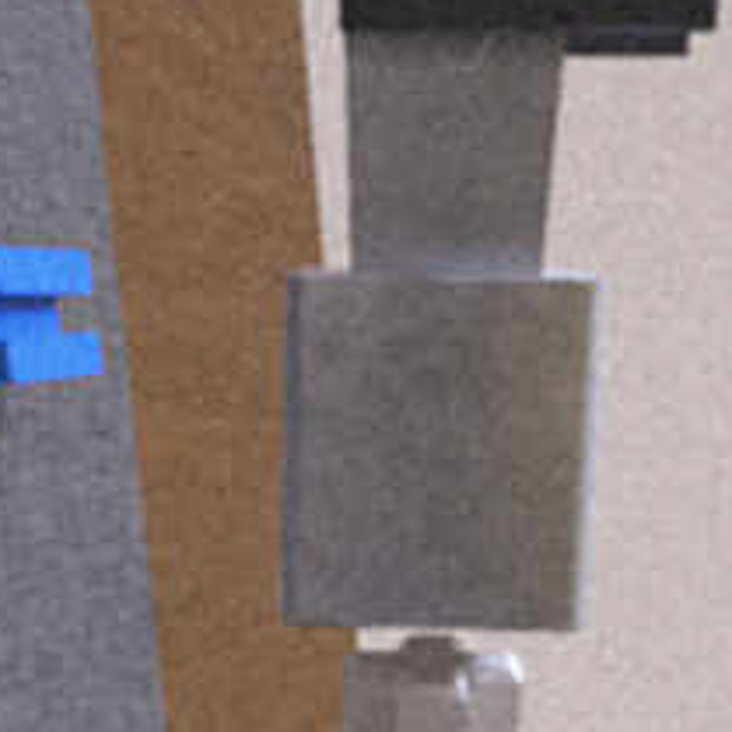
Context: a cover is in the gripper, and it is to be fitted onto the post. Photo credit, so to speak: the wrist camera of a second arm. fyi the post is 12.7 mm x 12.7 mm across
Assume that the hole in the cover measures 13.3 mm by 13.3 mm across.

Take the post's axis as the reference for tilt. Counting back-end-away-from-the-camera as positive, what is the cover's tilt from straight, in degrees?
6 degrees
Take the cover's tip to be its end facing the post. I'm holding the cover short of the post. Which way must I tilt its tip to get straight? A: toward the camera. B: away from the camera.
B
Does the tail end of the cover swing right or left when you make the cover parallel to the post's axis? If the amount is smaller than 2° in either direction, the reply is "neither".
neither
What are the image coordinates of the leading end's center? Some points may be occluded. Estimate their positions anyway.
(432, 601)
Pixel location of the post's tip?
(432, 657)
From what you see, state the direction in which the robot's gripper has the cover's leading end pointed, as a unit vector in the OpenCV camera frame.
[-0.01, 0.96, 0.29]
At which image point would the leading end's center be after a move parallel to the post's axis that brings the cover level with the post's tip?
(430, 657)
